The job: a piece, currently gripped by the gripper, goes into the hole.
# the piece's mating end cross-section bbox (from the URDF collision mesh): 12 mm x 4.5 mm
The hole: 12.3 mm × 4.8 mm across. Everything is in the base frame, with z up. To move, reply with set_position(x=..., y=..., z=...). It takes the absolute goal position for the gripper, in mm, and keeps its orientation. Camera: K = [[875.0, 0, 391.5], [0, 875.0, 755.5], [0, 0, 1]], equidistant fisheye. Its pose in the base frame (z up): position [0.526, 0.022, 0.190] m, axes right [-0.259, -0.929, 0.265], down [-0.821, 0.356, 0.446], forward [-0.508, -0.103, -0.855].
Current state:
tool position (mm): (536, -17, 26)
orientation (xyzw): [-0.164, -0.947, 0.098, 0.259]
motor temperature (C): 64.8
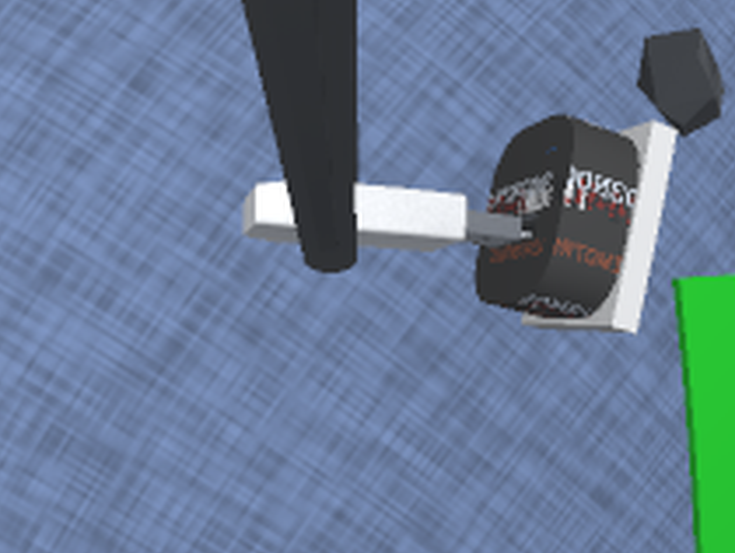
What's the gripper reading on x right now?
536
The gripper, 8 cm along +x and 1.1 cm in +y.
set_position(x=616, y=-6, z=26)
